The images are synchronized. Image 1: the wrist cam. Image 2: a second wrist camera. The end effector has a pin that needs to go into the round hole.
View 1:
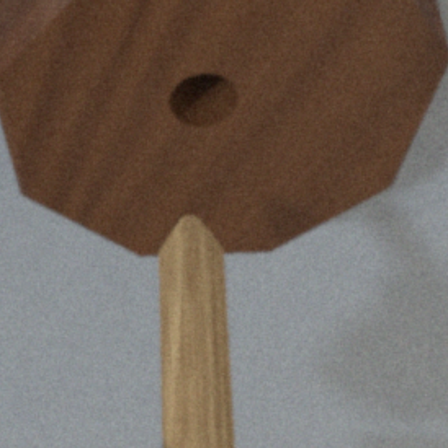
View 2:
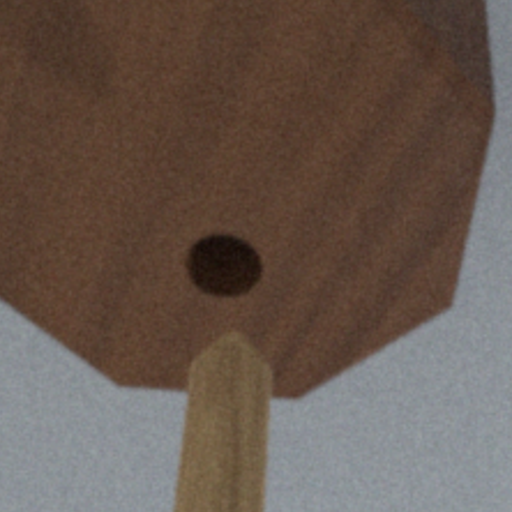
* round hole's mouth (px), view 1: x=203, y=101
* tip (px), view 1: x=190, y=222
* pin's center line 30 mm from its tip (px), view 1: x=196, y=391
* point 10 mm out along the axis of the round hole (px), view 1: x=208, y=149
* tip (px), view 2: x=233, y=341
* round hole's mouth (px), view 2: x=223, y=266
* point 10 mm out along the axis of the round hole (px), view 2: x=215, y=311
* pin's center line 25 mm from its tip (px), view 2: x=220, y=487
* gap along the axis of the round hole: 20.9 mm
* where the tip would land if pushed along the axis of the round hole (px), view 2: x=249, y=243
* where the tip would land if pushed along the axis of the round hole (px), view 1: x=180, y=121
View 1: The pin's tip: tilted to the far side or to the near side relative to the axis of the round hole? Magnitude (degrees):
0 degrees
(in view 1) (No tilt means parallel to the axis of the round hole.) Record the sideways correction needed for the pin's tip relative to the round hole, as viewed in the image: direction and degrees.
Left, 3°
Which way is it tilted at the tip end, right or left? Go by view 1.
right
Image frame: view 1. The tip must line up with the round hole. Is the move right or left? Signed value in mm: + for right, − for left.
4.3
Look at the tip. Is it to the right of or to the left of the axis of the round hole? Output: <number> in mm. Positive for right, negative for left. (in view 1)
-4.3
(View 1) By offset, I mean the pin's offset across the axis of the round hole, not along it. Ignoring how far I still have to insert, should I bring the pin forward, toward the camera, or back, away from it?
I should bring it forward.
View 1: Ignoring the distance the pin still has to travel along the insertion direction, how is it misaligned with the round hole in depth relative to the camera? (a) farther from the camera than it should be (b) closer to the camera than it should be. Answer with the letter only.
a
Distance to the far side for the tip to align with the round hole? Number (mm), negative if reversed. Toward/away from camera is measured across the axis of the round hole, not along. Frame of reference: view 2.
4.9
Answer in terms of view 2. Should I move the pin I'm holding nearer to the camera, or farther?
I should move it farther.
